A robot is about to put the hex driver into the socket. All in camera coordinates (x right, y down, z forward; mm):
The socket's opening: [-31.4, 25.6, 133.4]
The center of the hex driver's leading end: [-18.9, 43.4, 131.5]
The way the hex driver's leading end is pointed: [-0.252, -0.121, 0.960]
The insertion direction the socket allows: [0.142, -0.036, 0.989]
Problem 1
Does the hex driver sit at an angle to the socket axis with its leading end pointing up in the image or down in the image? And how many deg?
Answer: up, 5 degrees
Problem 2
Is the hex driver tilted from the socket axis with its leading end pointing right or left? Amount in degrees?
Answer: left, 23 degrees
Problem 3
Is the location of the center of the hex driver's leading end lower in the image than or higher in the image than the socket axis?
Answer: lower
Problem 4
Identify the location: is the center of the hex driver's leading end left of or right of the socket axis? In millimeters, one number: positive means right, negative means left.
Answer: 12.8
